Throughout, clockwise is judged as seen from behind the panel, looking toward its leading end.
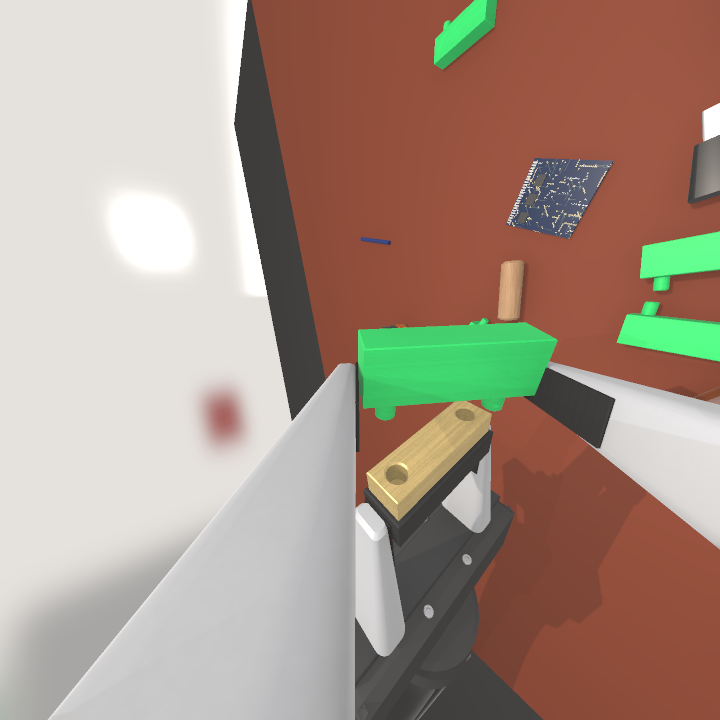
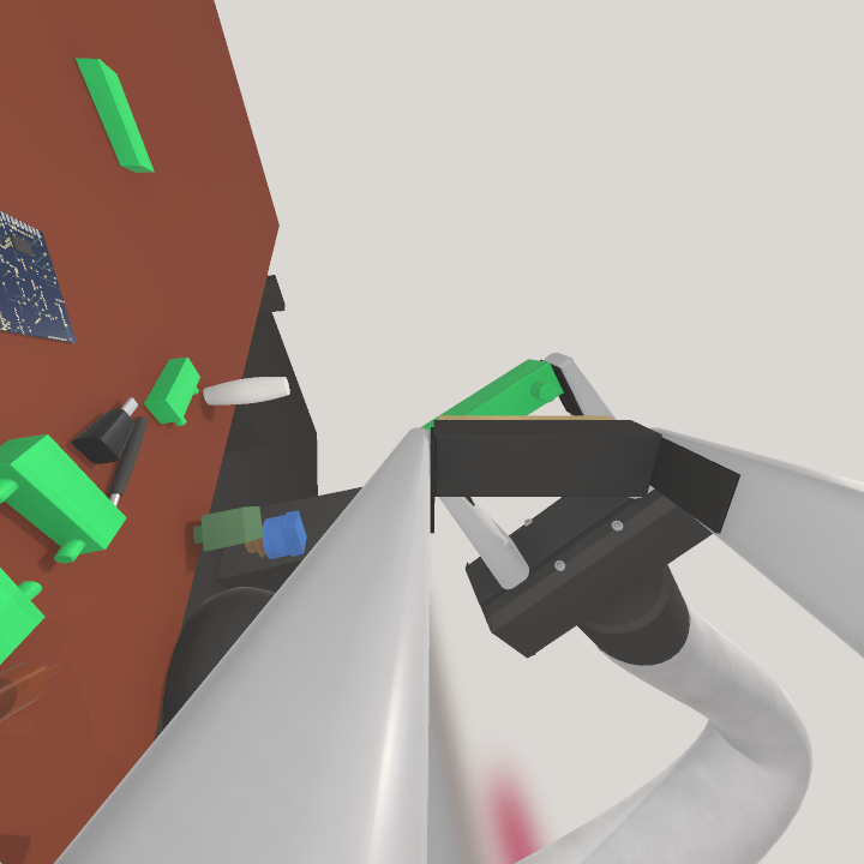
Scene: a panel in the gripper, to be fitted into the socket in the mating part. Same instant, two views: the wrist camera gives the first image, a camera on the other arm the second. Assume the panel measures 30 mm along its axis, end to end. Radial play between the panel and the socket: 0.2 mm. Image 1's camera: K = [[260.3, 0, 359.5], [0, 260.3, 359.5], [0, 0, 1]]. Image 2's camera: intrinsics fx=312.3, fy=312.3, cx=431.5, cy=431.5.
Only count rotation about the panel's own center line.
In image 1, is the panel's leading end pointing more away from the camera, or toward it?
away
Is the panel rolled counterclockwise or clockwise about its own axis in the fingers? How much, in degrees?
6.4 degrees counterclockwise
